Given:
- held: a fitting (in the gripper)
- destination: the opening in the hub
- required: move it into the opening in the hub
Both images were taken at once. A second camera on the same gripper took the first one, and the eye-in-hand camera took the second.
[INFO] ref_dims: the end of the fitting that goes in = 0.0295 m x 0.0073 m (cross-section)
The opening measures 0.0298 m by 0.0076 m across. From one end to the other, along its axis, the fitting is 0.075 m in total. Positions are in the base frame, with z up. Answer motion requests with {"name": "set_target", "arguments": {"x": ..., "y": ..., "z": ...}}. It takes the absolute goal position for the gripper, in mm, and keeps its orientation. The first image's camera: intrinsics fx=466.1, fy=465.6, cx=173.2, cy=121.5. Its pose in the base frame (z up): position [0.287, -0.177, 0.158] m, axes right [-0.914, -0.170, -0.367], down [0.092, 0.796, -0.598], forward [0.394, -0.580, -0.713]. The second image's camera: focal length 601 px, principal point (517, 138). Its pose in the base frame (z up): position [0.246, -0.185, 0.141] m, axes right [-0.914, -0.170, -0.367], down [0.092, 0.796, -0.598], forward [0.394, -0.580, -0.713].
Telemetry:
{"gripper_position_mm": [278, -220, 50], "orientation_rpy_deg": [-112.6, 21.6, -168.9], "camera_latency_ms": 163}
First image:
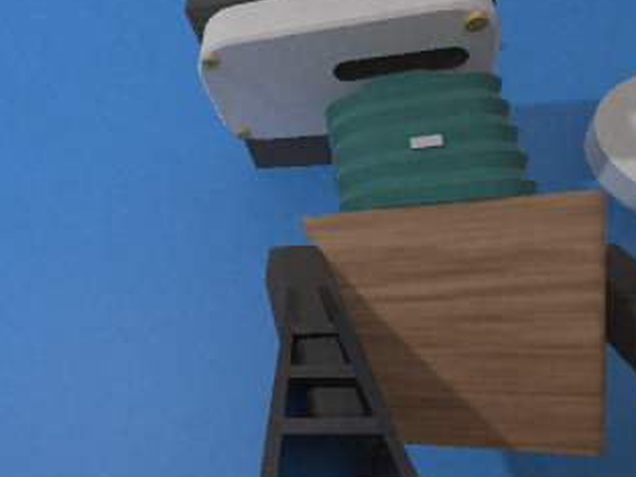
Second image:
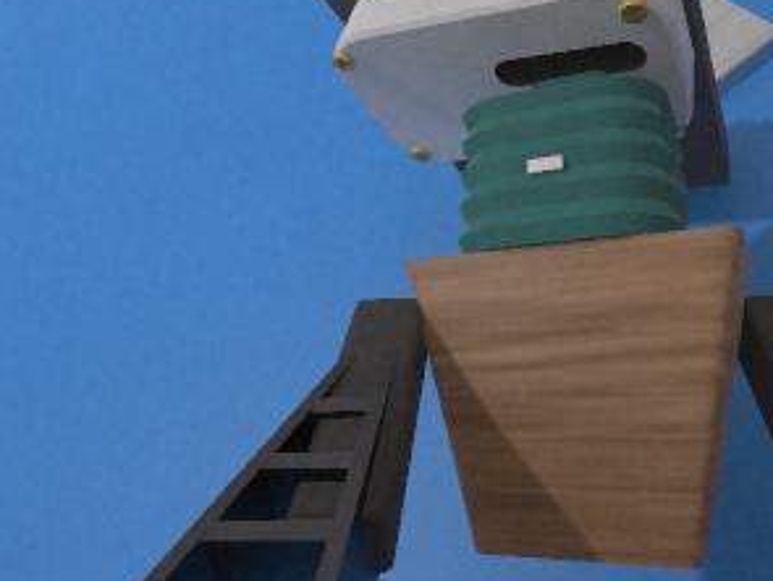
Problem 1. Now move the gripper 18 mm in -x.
{"name": "set_target", "arguments": {"x": 260, "y": -220, "z": 50}}

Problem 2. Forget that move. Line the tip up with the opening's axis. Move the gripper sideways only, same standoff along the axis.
{"name": "set_target", "arguments": {"x": 278, "y": -220, "z": 53}}
